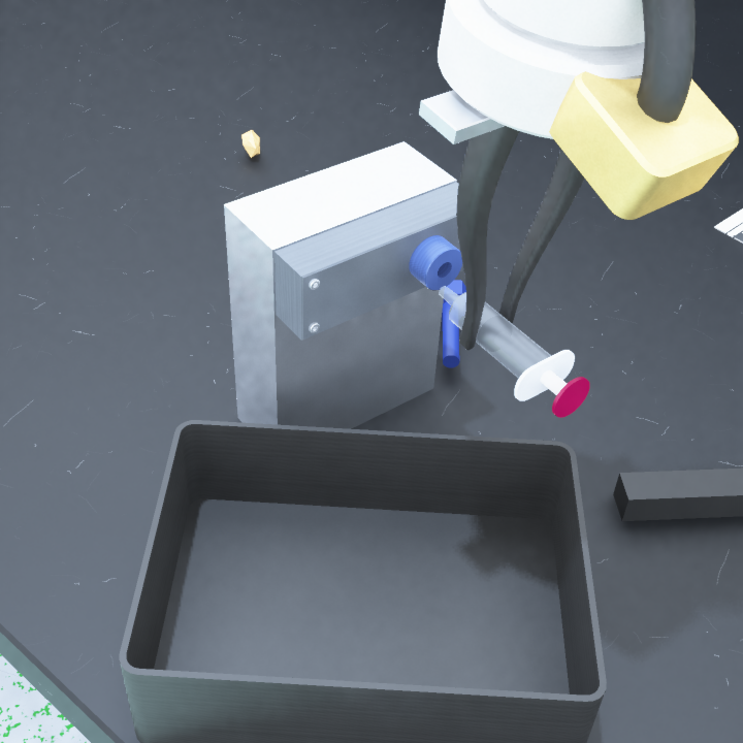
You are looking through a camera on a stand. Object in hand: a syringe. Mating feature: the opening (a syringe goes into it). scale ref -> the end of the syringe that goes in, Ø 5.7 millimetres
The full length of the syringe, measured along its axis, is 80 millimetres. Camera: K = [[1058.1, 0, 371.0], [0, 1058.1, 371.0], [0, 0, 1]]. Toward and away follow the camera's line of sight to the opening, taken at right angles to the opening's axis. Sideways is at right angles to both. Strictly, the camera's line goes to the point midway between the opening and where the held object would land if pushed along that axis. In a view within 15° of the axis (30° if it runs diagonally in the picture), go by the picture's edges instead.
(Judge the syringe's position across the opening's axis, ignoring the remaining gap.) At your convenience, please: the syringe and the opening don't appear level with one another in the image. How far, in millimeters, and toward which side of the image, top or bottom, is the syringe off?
Toward the bottom, 7.3 mm
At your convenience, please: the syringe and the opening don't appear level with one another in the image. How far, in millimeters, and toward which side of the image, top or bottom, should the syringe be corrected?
Toward the top, 7.3 mm
